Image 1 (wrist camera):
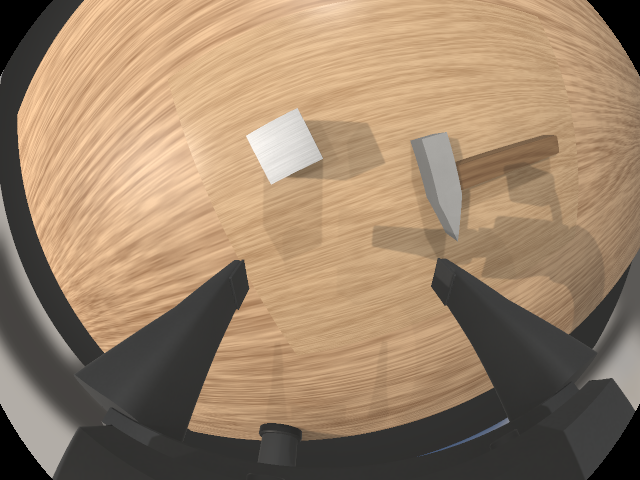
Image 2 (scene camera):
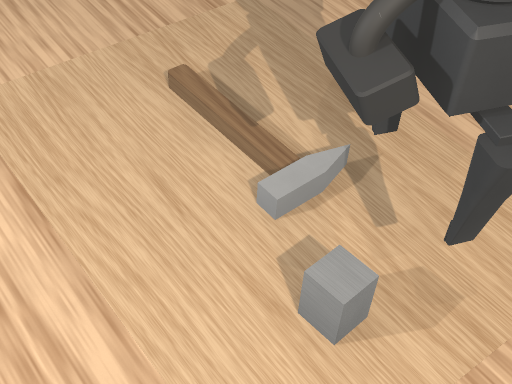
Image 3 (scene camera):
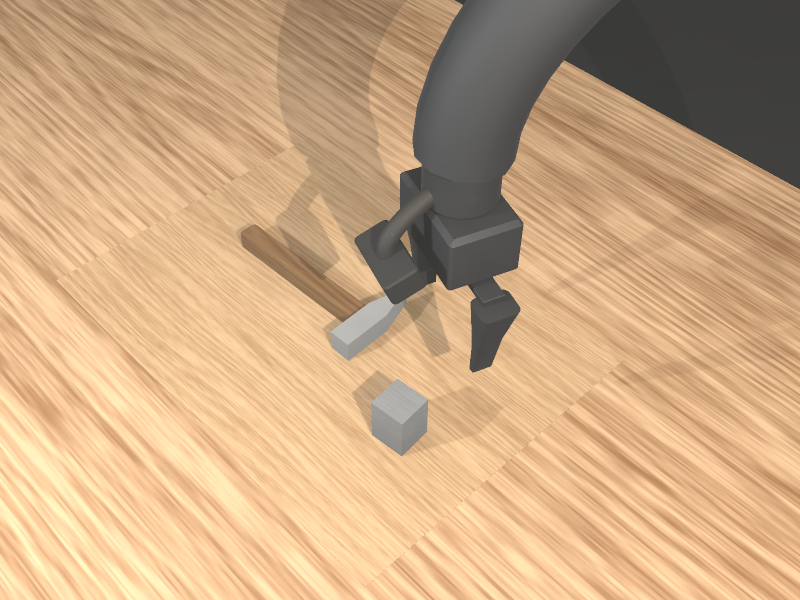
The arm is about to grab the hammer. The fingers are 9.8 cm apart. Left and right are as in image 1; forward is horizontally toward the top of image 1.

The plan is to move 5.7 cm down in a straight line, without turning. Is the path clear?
Yes
